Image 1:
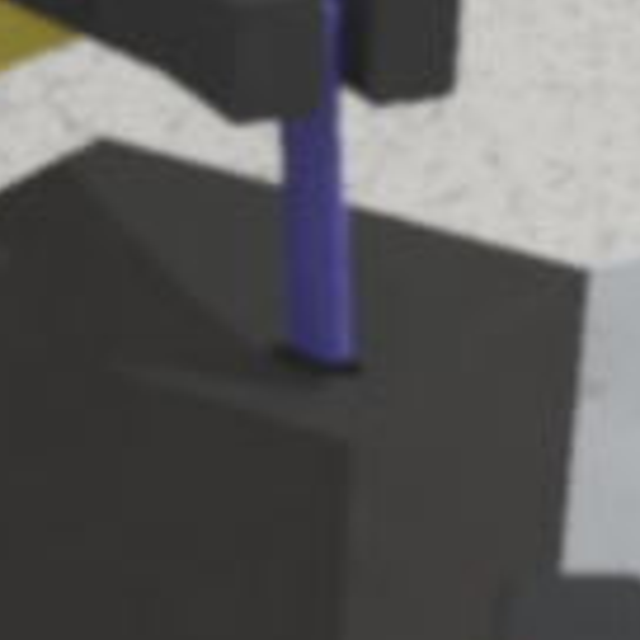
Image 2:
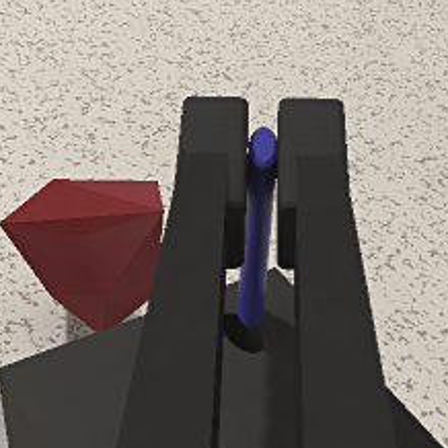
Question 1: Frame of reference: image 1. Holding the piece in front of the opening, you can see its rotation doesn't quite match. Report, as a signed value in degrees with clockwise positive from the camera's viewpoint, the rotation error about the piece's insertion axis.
+31.1 degrees
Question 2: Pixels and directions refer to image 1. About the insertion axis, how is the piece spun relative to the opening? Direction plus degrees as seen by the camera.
CW 31.1°
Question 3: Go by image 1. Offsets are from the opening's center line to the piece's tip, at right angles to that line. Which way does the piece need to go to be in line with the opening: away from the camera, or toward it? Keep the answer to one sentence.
It needs to go away from the camera.
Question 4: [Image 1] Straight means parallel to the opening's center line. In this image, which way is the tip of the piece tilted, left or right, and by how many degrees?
Right, 4.5 degrees
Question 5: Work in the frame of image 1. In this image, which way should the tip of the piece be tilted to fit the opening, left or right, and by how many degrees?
Left, 4.5 degrees
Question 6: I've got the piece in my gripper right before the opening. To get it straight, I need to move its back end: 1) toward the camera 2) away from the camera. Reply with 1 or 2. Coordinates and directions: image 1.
1
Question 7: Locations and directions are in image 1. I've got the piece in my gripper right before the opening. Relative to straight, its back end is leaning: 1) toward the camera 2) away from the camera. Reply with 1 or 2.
2
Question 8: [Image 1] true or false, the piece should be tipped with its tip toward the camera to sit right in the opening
false
